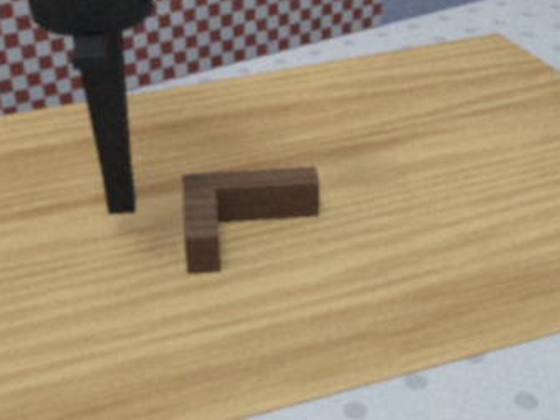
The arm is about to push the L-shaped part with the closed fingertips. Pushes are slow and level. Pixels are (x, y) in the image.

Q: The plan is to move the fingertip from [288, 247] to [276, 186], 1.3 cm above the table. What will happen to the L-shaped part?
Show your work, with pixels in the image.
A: In the image, it goes mostly up.
The center of mass is at [232, 208].
The push's line passes right of the center of mass.
Pushing up, right of the center of mass, turns it counterclockwise.
Answer: It slides, and turns counterclockwise by about 25° (seen from above).
